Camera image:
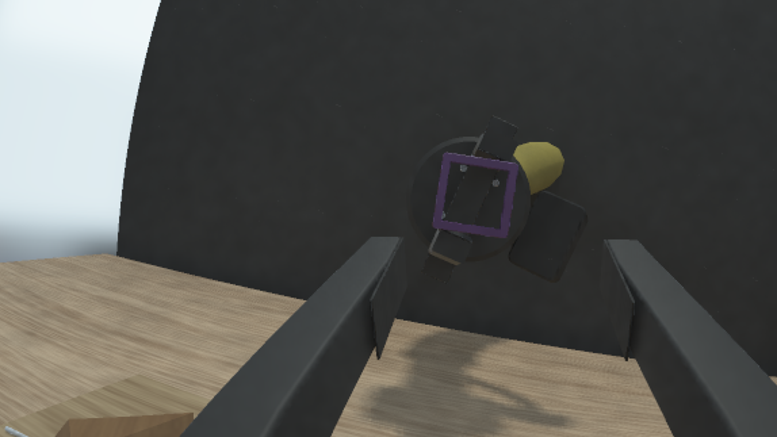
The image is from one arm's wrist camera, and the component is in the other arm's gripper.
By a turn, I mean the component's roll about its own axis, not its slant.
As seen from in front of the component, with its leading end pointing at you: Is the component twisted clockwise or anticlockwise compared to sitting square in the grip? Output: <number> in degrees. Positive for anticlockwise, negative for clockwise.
16
